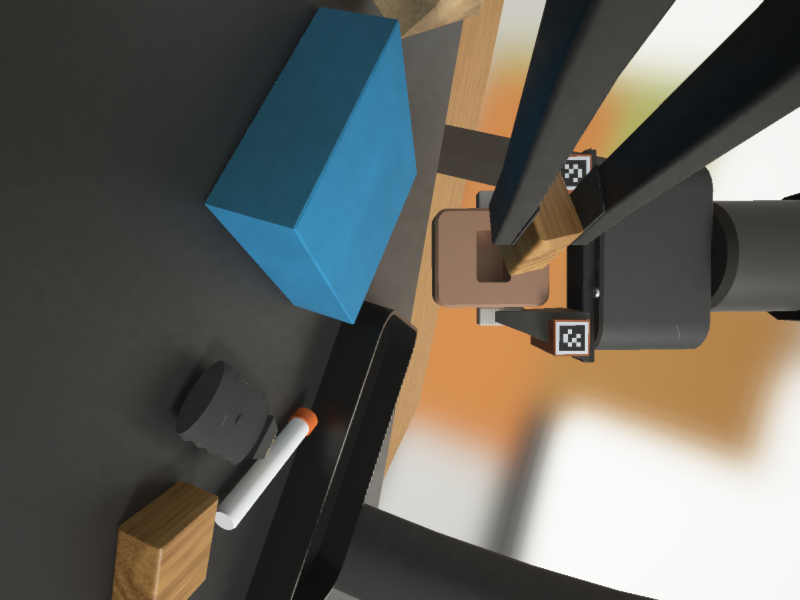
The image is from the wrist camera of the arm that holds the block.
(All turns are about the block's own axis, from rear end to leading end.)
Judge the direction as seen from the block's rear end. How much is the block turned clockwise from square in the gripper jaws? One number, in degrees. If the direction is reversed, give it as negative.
-13
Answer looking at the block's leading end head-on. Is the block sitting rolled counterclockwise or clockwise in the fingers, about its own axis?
clockwise
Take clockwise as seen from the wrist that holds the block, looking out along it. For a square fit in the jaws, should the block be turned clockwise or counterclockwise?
clockwise
